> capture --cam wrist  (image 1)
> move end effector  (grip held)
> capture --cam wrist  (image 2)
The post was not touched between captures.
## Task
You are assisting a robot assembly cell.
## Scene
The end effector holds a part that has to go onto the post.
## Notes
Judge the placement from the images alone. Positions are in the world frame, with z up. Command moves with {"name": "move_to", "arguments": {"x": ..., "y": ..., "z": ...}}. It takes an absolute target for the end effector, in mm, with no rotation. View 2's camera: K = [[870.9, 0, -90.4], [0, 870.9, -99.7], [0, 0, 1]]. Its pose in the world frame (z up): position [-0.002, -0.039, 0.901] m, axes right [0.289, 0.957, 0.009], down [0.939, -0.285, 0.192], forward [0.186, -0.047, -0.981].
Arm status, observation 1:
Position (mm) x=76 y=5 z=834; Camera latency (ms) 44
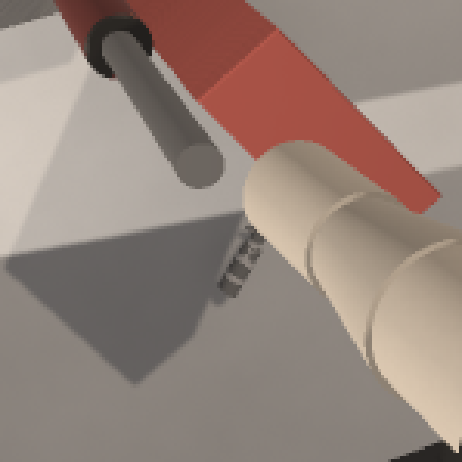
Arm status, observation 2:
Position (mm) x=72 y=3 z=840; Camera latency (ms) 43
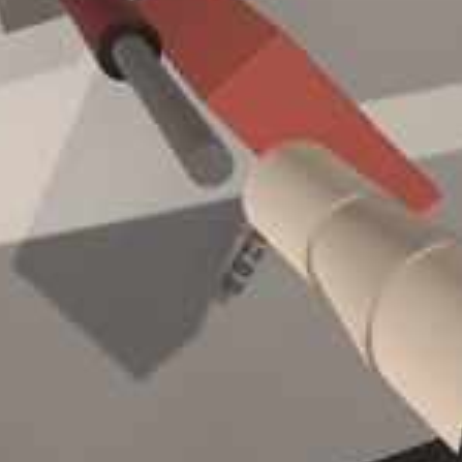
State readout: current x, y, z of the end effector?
x=72 y=3 z=840

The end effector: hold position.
{"name": "move_to", "arguments": {"x": 72, "y": 3, "z": 840}}

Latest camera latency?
43 ms

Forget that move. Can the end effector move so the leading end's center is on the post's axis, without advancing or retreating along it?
{"name": "move_to", "arguments": {"x": 78, "y": -3, "z": 840}}

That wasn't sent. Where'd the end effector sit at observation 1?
x=76 y=5 z=834
